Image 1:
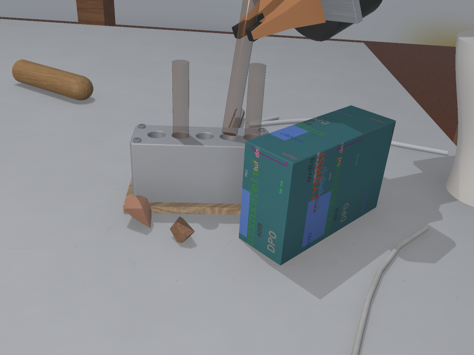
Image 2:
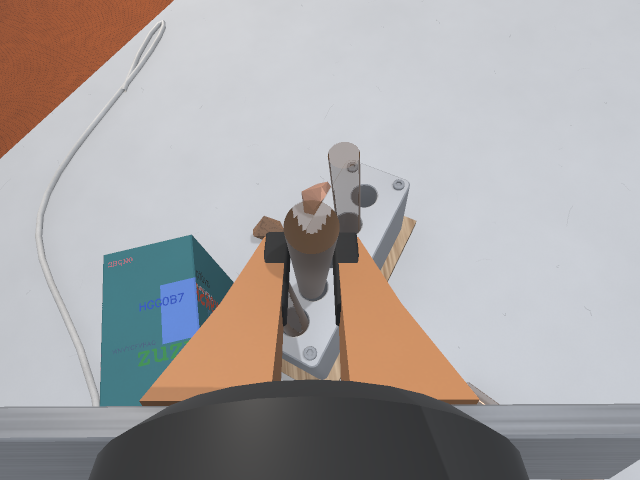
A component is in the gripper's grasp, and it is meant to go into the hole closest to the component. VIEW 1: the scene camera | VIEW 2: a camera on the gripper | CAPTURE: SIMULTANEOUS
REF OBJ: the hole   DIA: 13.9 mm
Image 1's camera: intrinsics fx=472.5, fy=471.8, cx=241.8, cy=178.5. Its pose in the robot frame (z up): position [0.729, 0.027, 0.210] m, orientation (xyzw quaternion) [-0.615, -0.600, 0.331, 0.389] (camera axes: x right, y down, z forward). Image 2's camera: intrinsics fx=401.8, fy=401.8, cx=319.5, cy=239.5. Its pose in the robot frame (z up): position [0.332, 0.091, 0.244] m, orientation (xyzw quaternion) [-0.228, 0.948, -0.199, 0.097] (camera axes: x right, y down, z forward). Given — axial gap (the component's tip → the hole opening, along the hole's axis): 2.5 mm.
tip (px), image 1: (229, 134)
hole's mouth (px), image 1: (228, 136)
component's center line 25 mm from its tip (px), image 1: (234, 103)
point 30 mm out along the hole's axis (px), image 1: (230, 100)
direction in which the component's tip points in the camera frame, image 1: [-0.17, 0.94, 0.29]
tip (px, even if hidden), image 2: (311, 285)
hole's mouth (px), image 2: (313, 287)
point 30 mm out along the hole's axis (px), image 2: (305, 264)
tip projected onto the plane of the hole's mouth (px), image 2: (311, 287)
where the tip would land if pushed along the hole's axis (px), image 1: (229, 136)
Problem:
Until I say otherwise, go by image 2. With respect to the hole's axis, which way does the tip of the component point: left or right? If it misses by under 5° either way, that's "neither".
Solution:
neither
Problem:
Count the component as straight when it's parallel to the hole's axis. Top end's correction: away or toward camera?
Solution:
away
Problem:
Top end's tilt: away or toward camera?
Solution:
toward
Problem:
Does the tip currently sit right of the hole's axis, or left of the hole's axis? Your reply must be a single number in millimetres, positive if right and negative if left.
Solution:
-0.7
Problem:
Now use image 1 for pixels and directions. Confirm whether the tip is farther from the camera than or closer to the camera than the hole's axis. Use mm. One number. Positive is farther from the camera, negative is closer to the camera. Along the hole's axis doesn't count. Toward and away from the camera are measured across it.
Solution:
-0.5
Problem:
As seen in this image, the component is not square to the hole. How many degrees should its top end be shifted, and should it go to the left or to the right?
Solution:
6 degrees, to the left
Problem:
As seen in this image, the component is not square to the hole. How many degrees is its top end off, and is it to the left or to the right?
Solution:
6 degrees, to the right
